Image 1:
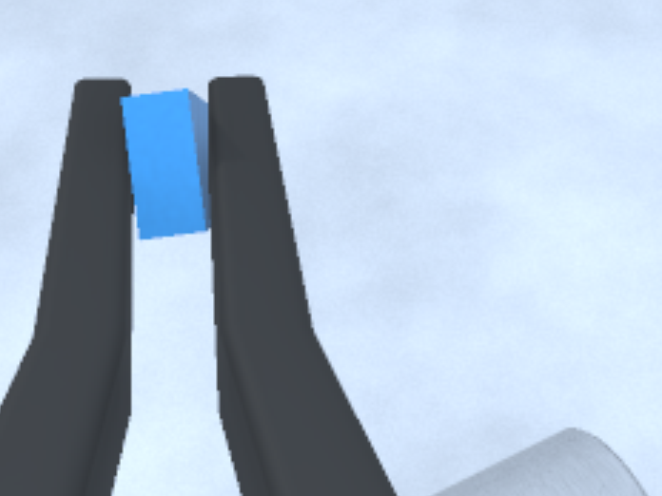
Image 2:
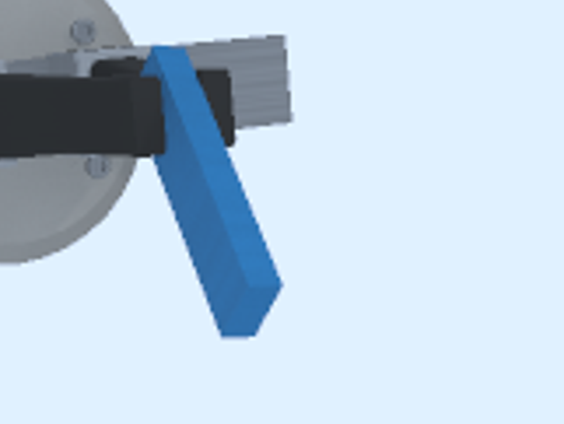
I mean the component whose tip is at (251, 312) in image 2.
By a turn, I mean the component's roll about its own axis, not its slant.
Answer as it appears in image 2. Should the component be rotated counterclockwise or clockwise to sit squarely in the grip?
Counterclockwise
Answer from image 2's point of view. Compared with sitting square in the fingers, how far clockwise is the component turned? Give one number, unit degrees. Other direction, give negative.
7
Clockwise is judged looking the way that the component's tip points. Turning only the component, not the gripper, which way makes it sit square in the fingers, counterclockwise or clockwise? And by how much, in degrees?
Clockwise, 7 deg
